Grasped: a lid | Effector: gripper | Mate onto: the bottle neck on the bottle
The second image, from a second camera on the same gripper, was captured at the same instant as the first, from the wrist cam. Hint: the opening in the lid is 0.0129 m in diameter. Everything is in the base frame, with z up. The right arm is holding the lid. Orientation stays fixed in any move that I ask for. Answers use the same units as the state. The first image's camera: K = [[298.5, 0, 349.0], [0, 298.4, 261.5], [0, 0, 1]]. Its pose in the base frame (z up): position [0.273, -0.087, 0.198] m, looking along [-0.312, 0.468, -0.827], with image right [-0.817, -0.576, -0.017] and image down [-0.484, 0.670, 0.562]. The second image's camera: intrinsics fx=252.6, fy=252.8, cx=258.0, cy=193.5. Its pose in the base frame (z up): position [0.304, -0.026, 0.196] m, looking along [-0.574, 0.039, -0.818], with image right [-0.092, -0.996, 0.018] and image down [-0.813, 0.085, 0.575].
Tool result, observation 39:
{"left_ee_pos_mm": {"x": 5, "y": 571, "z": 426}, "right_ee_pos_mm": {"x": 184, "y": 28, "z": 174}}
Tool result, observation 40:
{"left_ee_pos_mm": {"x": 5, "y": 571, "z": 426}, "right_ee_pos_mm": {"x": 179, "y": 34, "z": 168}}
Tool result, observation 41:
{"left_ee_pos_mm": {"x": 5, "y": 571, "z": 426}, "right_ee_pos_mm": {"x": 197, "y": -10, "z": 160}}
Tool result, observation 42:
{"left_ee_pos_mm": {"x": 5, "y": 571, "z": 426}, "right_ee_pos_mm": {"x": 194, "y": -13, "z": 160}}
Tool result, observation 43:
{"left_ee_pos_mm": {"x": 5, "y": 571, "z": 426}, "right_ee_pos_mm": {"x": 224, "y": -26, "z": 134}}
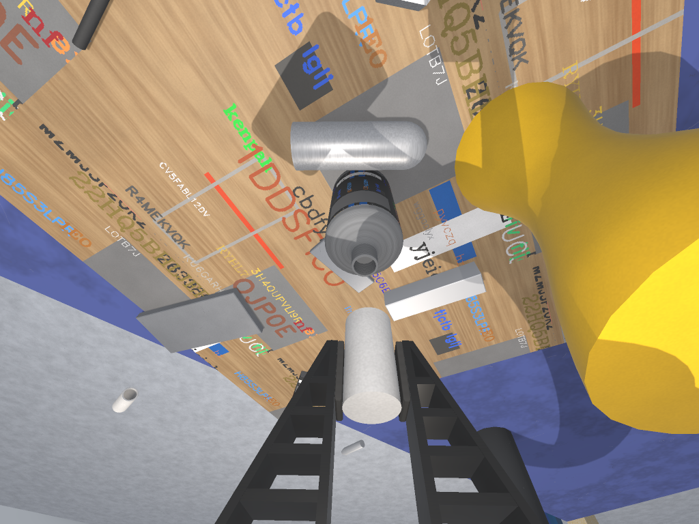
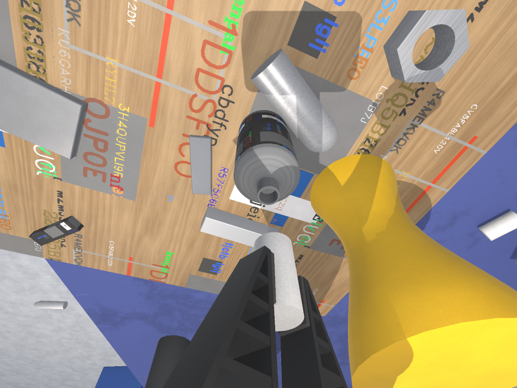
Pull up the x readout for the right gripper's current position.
224
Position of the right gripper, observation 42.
{"x": 194, "y": -13, "z": 160}
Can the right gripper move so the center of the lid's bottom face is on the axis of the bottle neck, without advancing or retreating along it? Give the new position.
{"x": 224, "y": -26, "z": 134}
